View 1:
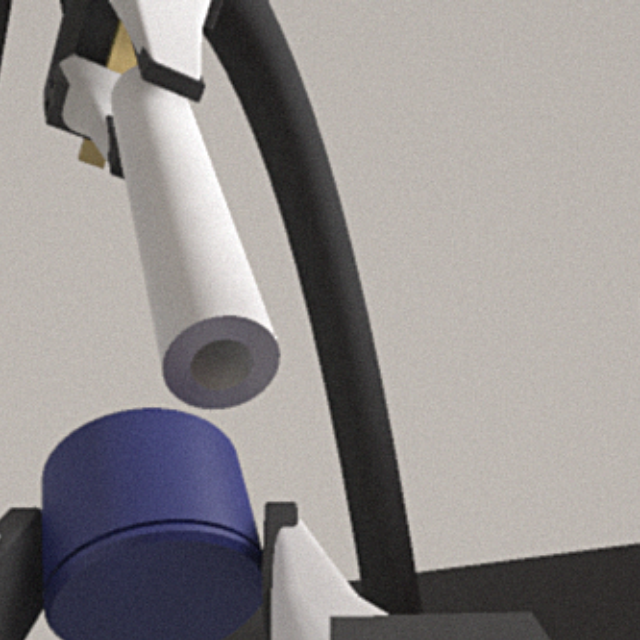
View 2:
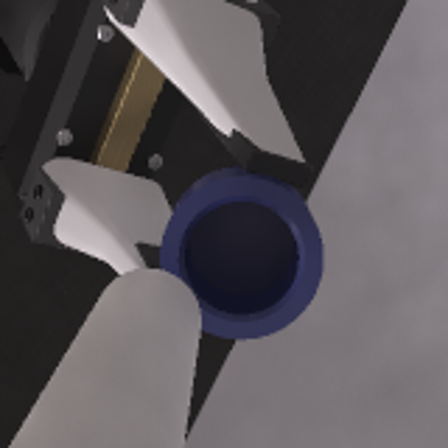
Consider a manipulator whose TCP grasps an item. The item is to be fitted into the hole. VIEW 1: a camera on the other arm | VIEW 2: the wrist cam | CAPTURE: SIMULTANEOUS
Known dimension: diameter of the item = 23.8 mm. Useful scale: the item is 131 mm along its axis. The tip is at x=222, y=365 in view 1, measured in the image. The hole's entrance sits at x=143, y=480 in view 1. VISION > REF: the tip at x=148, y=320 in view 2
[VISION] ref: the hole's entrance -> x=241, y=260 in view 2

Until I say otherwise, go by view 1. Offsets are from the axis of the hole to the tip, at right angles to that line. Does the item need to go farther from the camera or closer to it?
Farther from the camera, by 13 mm.
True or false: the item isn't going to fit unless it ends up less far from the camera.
False
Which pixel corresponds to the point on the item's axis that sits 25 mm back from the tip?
x=202, y=294
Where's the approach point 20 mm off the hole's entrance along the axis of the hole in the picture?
x=133, y=412
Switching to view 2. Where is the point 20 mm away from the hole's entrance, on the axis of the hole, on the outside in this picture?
x=242, y=276
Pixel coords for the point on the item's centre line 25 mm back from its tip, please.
x=138, y=348
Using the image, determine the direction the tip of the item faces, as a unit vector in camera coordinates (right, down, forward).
[0.00, -0.30, 0.95]
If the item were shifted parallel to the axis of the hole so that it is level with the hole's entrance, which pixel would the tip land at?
x=153, y=307
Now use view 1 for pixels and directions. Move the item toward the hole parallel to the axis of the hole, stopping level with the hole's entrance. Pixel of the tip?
x=235, y=412
